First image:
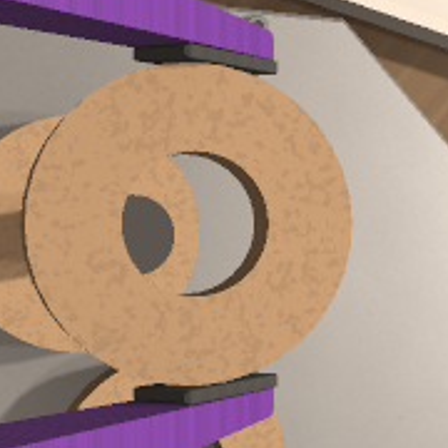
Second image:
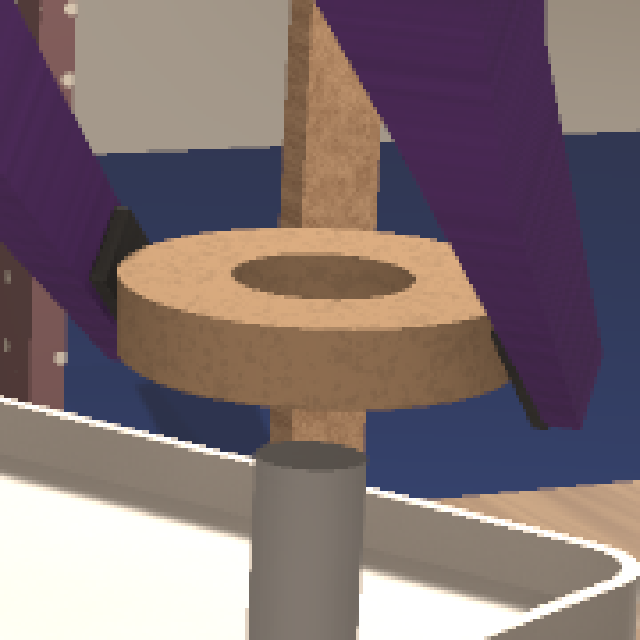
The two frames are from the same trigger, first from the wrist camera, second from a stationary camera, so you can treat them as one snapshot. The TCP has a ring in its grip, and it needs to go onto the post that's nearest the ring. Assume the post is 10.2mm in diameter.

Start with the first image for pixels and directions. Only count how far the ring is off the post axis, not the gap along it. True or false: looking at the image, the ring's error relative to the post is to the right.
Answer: True
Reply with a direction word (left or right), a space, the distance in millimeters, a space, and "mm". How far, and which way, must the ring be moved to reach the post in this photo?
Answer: left 4.6 mm
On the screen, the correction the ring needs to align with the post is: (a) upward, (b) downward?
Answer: (b) downward
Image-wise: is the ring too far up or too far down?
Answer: Too far up
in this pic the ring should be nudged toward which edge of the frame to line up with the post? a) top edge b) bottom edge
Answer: b
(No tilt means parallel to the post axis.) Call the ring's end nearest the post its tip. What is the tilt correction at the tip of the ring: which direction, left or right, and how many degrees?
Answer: Left, 2°
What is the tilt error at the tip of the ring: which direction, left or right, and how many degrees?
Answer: Right, 2°
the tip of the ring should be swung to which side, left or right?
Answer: left
